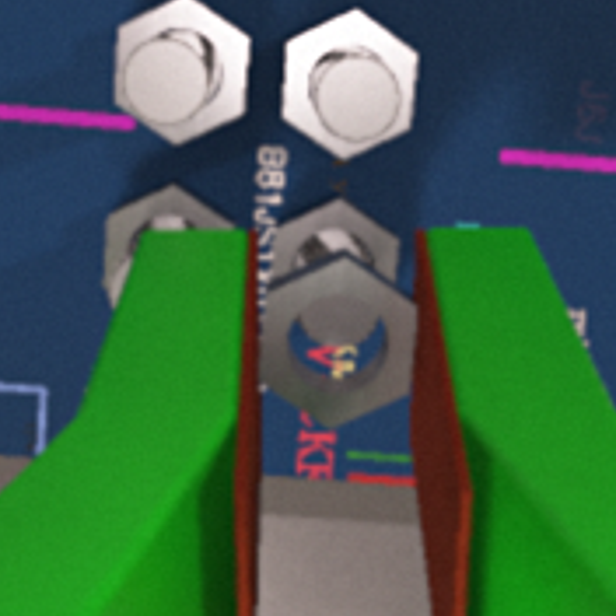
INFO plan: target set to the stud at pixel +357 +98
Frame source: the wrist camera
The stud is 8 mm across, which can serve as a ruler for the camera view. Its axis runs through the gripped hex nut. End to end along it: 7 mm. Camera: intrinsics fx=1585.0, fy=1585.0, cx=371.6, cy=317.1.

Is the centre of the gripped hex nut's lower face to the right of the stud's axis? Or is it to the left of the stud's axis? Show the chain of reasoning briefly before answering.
Leading end at (335, 329), stud at (357, 98)
Gap along the axis ≈ 4.9 mm
Pushed straight on, it lands at (334, 318)
Its miss has a component of 24.0 px to the left
Scale that way ≈ 11.11 px/mm
Offset = 24.0 / 11.11 = 2.2 mm
=> Left
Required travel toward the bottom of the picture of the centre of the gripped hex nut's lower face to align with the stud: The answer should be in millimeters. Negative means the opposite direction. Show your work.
Leading end at (335, 329), stud at (357, 98)
Gap along the axis ≈ 4.9 mm
Pushed straight on, it lands at (334, 318)
Its miss has a component of 219.3 px toward the bottom of the picture
Scale that way ≈ 11.04 px/mm
Offset = 219.3 / 11.04 = 19.9 mm
=> -19.9
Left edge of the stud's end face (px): (314, 98)
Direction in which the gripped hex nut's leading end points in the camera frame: [-0.05, -0.18, 0.98]
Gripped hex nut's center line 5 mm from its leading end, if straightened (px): (337, 341)
